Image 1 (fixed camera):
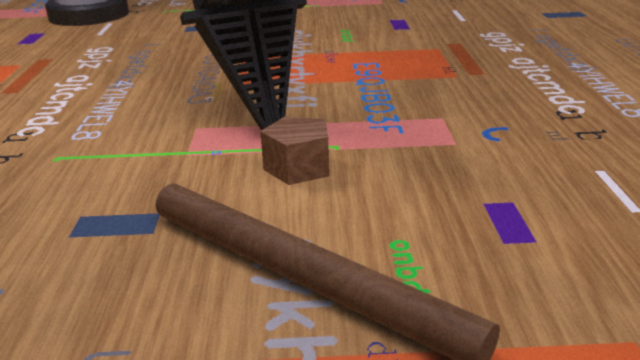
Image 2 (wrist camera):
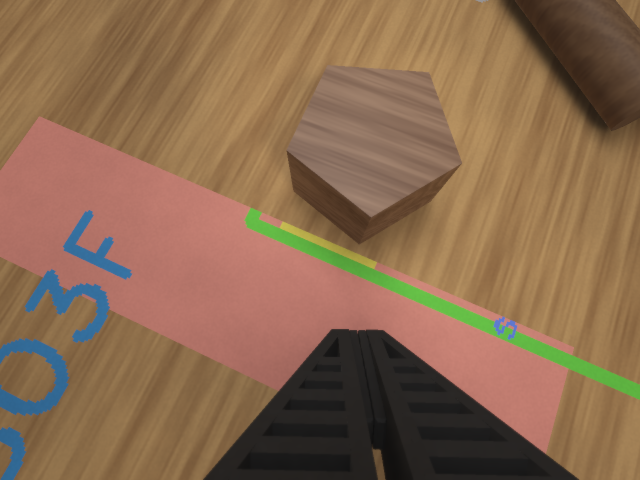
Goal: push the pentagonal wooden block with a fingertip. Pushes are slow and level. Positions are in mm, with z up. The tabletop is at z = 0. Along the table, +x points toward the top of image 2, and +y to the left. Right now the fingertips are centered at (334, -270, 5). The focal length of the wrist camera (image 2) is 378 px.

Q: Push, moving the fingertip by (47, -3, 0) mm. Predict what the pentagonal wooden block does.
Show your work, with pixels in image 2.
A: The push goes from (357, 340) to (362, 174).
In image 2, it goes mostly up.
The center of mass is at (368, 156). Projected to the push's height, it's at (364, 168).
The push's line passes through the center of mass.
Pushing up, through the center of mass, slides it with almost no turn.
Answer: It slides along with almost no turn.
